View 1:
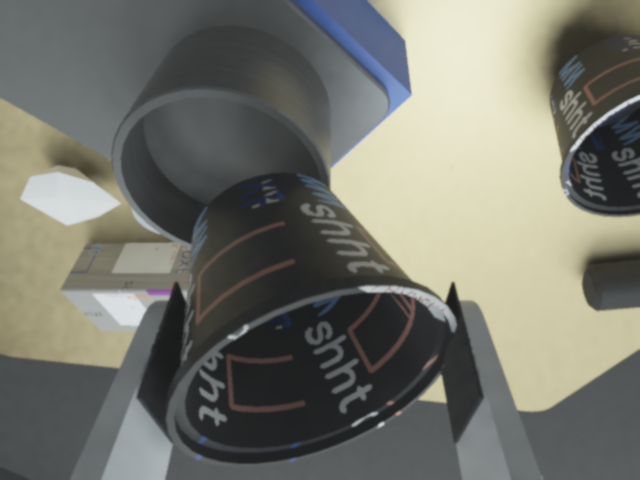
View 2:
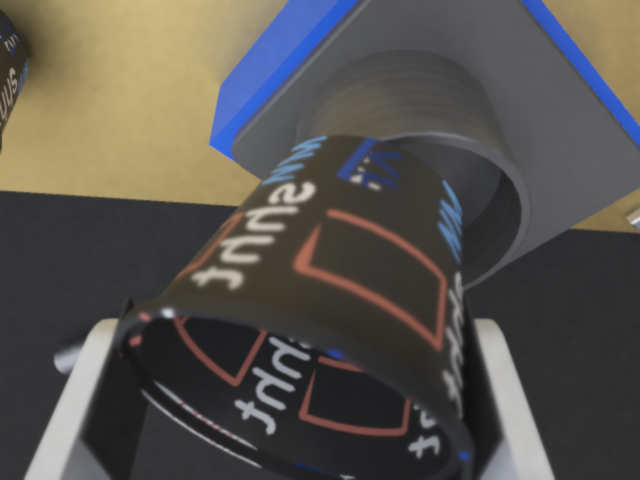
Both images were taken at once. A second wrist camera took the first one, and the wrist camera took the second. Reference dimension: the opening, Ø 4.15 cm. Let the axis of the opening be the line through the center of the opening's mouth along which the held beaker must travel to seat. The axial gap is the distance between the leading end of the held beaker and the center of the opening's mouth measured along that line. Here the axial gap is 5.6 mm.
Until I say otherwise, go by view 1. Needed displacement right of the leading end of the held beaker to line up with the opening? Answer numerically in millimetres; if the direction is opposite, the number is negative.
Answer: -12.2

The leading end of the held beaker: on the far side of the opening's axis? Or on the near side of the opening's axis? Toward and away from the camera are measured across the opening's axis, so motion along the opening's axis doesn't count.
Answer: Far side

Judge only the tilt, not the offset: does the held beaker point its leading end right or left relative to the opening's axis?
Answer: Left

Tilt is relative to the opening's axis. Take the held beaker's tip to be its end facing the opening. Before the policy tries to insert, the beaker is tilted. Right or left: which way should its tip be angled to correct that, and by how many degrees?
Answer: Right, 17 degrees

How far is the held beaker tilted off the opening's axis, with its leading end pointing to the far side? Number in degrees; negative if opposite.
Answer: 9

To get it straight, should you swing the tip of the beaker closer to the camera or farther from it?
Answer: closer

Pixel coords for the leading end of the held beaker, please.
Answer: [272, 238]

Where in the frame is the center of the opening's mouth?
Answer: [224, 188]

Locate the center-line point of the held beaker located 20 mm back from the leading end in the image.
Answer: [296, 307]

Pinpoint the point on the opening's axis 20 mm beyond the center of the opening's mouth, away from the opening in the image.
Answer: [204, 259]

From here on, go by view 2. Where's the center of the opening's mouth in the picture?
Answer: [409, 233]

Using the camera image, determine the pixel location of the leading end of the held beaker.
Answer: [362, 216]

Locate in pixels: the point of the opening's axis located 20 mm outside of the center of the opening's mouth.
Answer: [423, 319]

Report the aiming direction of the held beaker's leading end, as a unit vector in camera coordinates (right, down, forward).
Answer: [0.32, -0.72, 0.62]

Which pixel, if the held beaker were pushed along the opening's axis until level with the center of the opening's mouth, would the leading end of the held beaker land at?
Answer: [360, 195]

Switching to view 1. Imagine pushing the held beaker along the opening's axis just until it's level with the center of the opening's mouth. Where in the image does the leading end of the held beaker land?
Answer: [274, 221]

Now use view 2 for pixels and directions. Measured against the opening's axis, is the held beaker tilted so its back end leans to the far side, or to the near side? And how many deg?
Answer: 0°
